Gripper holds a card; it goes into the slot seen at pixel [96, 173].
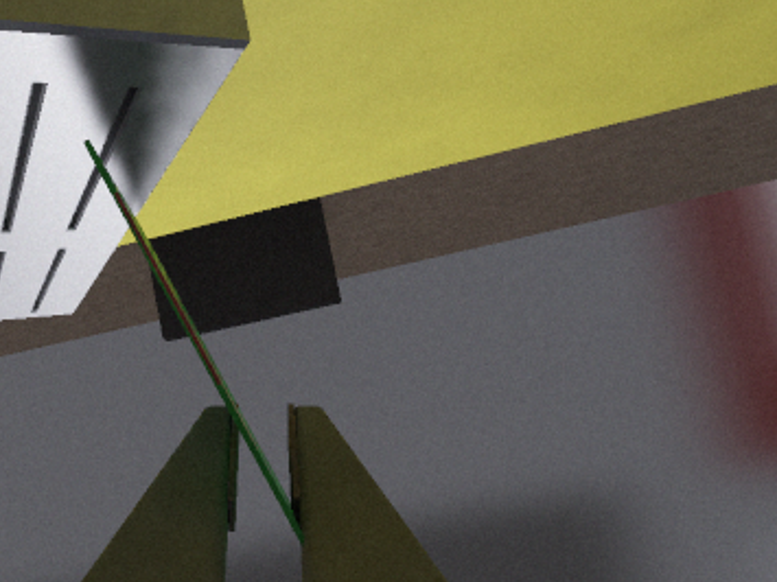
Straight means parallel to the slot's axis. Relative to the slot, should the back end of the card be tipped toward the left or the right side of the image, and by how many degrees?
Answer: Toward the left side, 18 degrees
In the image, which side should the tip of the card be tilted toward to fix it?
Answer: Right
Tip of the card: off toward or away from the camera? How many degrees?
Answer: Toward, 4°
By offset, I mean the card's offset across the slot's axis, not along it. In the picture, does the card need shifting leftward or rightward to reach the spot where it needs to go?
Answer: It needs shifting leftward.
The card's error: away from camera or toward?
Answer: Toward the camera.
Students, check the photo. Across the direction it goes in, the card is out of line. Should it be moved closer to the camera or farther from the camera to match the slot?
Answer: Farther
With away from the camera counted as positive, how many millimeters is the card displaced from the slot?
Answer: -4.4 mm
